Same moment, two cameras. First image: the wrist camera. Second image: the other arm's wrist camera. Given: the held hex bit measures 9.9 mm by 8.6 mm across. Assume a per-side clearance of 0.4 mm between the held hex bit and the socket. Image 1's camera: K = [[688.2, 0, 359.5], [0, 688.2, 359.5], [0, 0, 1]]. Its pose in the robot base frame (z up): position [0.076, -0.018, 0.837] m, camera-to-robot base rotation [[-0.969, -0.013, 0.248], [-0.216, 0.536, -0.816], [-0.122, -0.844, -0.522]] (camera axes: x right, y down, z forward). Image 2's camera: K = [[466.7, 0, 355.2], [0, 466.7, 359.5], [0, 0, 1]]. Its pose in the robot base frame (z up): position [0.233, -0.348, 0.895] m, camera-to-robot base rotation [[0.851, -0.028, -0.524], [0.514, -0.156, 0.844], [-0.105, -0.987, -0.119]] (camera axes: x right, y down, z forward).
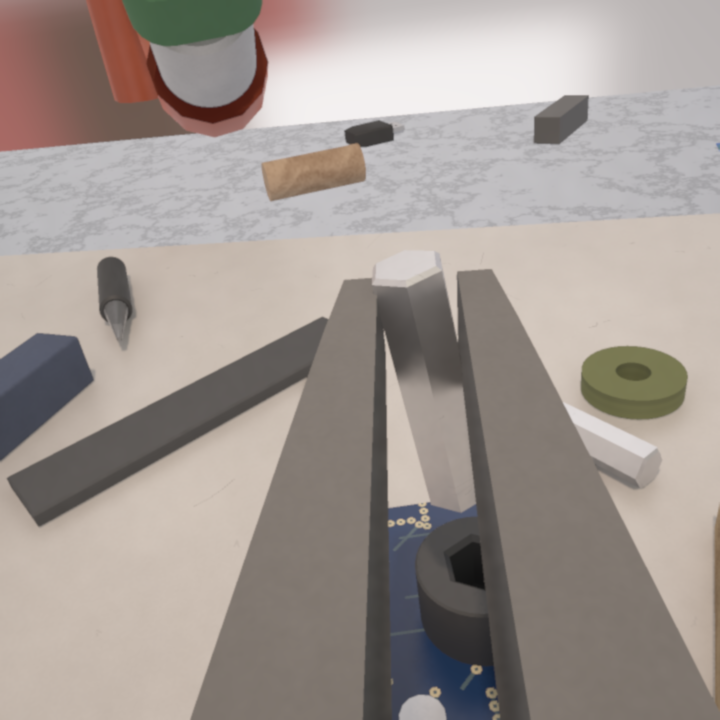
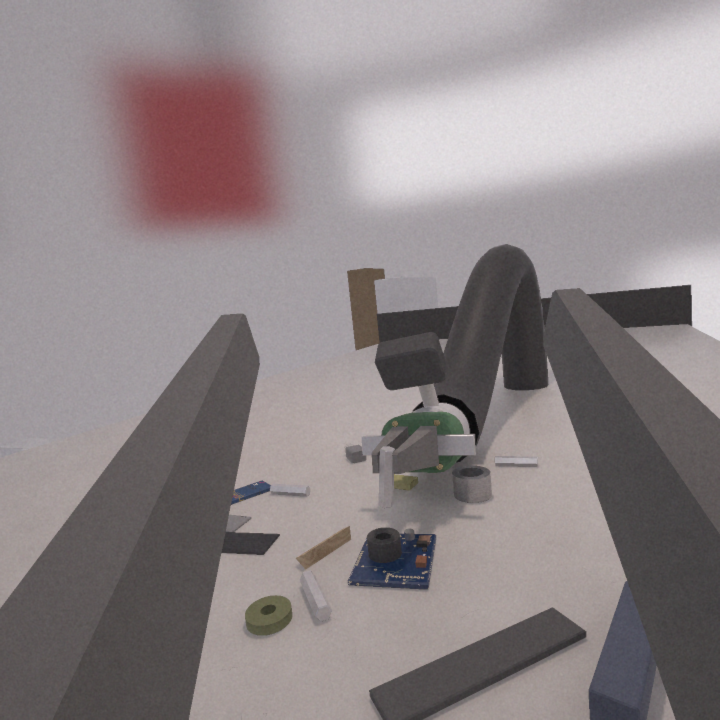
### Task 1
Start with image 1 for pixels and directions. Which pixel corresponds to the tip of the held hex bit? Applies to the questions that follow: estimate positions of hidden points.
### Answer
[459, 491]
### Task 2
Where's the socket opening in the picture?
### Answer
[479, 561]
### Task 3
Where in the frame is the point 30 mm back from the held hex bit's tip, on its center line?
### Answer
[419, 324]
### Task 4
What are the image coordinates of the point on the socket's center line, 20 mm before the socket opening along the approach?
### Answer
[475, 471]
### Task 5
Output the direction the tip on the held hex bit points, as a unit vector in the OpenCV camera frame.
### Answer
[0.24, 0.82, 0.52]
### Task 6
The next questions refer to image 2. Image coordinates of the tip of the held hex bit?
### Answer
[385, 505]
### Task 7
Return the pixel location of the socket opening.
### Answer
[383, 535]
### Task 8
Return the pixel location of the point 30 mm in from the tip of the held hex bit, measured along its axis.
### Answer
[387, 461]
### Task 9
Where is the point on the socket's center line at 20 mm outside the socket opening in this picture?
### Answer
[380, 506]
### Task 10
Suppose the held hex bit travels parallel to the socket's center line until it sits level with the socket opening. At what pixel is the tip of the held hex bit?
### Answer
[388, 533]
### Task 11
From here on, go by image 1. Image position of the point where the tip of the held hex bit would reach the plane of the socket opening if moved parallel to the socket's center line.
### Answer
[464, 577]
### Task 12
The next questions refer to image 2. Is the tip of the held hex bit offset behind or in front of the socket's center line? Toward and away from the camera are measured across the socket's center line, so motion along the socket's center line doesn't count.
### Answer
Behind
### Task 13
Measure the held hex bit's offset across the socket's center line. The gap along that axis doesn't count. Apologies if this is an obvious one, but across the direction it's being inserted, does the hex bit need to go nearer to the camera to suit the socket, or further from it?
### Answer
nearer
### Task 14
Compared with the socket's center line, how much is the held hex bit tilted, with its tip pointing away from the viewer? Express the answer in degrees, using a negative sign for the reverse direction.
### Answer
1
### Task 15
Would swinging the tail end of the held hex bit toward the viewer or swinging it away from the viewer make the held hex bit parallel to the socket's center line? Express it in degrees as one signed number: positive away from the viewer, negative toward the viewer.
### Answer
1
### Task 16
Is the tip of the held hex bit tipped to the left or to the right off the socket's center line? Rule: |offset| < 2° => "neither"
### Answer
Left
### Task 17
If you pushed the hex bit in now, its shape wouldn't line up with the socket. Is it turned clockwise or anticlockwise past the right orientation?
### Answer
It's turned clockwise past it.
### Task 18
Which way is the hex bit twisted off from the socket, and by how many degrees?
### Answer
Clockwise, 7°
